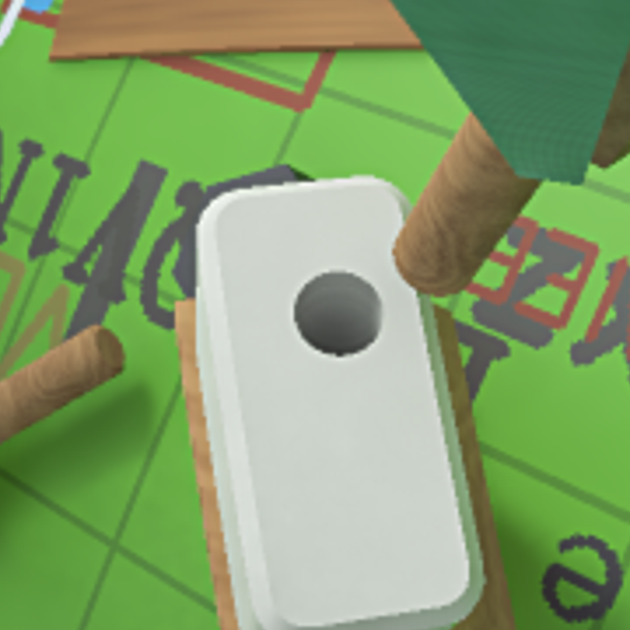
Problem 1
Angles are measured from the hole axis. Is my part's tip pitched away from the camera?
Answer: No.
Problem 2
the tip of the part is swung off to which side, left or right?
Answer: left
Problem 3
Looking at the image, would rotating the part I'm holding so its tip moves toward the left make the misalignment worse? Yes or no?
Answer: Yes
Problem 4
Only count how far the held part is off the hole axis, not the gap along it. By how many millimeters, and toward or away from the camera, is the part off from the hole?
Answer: 8.0 mm away from the camera.
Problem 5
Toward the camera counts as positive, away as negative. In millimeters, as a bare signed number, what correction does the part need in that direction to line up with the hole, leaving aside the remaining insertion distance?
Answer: 8.0
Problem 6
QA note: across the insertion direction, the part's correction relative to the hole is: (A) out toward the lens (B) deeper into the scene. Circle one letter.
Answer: A
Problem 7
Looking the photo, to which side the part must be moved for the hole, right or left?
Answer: Left
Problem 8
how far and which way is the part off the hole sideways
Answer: 7.5 mm right
